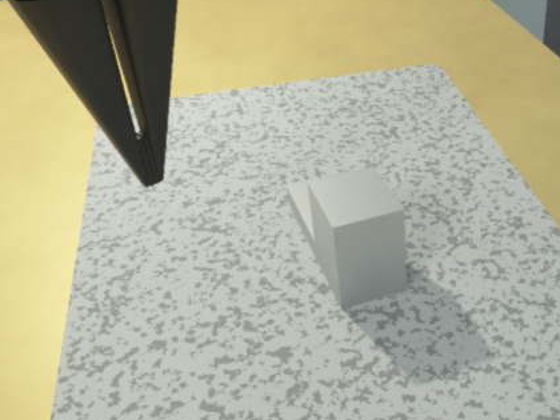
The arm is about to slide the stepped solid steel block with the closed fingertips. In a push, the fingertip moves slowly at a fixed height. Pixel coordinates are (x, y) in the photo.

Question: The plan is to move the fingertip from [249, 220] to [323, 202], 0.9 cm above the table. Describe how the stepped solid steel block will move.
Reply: It slides, and turns clockwise by about 20° (seen from above).
